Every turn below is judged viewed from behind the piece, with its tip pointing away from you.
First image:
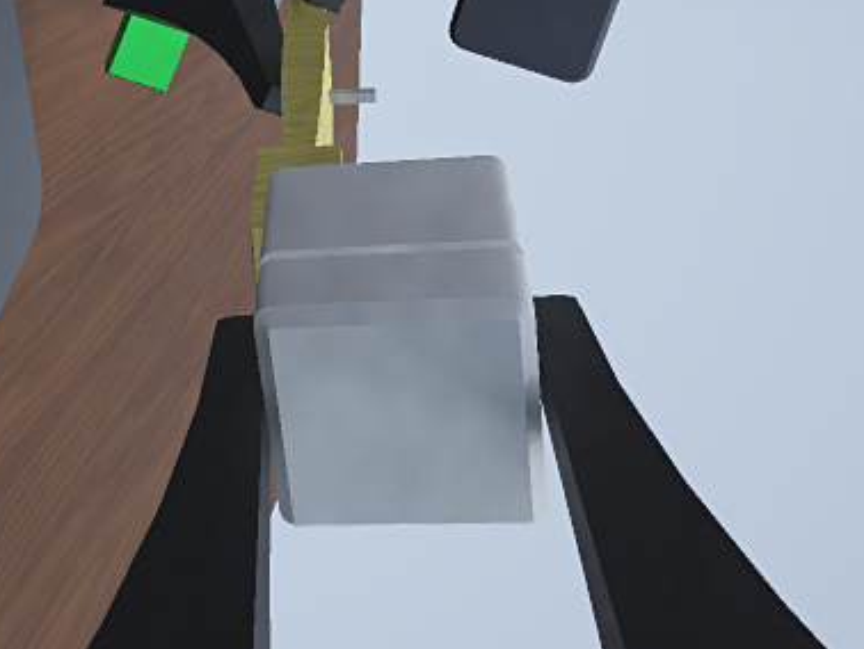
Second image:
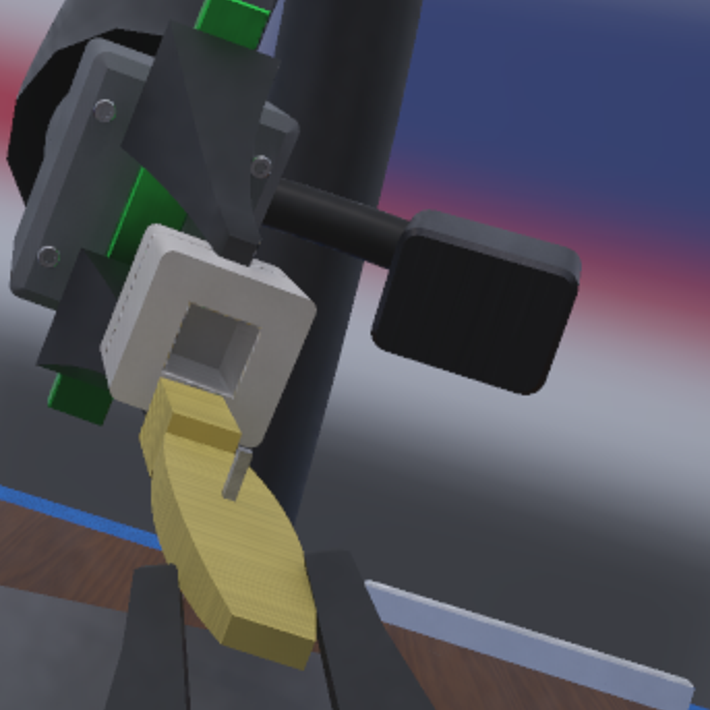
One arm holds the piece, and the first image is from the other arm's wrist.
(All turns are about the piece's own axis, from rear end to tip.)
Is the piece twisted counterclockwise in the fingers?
No
